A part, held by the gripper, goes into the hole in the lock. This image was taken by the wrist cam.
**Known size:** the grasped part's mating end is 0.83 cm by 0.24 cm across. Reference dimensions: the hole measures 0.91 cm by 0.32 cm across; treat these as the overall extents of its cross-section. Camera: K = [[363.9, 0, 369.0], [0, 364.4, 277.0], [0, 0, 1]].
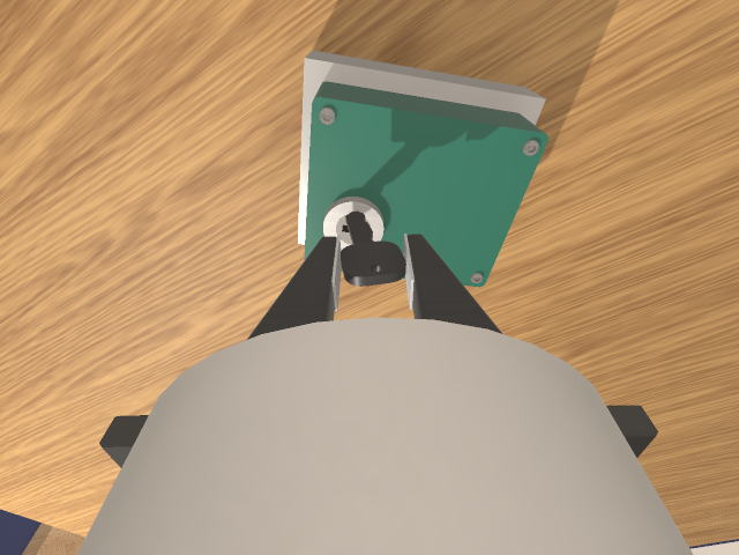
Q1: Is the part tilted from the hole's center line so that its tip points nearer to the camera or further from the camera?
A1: further

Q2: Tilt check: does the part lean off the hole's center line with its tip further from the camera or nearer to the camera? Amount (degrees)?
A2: 3 deg further

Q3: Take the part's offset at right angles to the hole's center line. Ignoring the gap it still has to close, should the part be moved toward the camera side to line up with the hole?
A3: No

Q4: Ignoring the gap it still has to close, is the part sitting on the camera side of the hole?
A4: Yes

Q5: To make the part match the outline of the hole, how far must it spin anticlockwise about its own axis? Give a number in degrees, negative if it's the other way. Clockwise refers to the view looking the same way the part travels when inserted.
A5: -10

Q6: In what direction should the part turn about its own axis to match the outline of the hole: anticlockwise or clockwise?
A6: clockwise
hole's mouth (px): (353, 229)
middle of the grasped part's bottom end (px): (354, 214)
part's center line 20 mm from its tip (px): (364, 238)
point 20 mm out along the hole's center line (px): (351, 257)

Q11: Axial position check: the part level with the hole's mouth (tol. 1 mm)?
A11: yes
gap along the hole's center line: 0.4 mm
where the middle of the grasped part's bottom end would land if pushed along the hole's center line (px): (355, 213)
